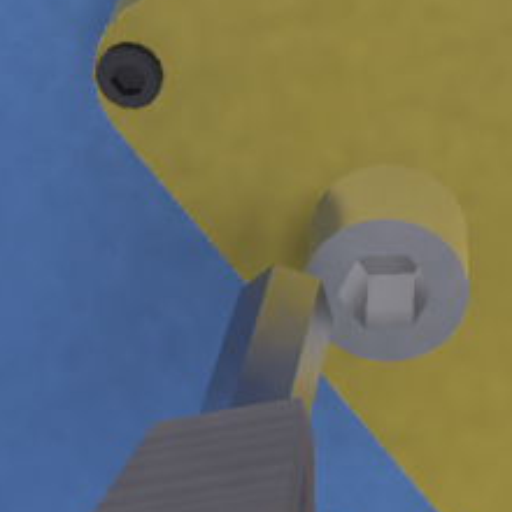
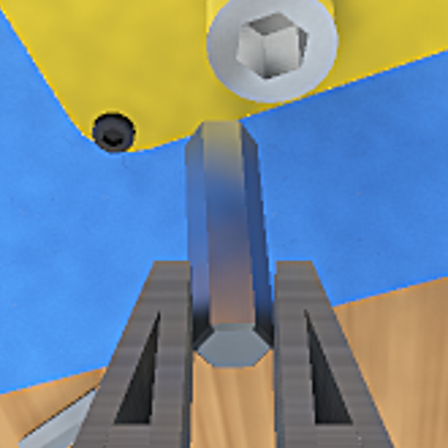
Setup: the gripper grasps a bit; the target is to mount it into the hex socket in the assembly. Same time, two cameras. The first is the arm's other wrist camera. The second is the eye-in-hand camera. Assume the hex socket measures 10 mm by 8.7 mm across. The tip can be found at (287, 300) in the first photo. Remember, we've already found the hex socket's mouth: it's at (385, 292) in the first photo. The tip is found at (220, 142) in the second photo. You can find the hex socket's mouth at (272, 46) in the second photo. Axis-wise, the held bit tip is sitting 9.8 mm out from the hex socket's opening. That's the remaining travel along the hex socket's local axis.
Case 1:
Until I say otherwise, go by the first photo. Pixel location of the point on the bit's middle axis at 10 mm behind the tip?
(270, 362)
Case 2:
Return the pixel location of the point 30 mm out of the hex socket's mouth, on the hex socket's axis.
(377, 467)
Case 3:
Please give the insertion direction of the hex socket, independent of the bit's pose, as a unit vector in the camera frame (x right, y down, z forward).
[0.00, -0.59, 0.81]
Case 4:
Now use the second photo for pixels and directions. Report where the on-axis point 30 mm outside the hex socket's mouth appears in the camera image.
(280, 194)
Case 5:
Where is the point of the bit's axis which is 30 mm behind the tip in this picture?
(232, 330)
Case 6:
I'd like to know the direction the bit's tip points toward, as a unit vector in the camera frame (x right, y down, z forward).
[-0.05, -0.80, 0.60]
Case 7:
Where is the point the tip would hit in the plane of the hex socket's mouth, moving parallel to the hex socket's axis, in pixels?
(221, 99)
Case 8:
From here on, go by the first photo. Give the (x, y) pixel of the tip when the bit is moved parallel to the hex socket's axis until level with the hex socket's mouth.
(295, 250)
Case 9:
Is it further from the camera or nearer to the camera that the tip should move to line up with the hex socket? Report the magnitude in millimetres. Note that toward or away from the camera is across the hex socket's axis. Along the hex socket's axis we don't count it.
Further, 4 mm
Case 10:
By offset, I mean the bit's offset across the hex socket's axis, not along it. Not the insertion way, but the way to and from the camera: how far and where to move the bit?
4 mm farther from the camera
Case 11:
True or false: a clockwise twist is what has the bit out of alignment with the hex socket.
True
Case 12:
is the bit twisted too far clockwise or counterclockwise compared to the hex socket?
clockwise
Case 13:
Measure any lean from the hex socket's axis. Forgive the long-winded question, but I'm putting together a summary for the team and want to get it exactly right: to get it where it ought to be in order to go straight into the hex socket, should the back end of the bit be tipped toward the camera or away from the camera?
Toward
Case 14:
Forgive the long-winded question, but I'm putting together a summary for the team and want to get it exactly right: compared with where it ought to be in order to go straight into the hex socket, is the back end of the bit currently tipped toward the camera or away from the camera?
Away
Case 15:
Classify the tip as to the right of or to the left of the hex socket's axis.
Left
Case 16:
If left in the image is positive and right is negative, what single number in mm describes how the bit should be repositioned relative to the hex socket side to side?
-10 mm
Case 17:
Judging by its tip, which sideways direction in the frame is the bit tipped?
Right
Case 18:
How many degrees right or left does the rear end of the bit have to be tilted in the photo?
5° right.
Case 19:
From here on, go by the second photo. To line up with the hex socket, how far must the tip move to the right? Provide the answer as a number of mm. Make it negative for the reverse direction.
7
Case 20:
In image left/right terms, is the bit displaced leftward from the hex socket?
Yes
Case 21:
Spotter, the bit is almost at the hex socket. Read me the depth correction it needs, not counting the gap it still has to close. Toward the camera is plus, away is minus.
+8 mm
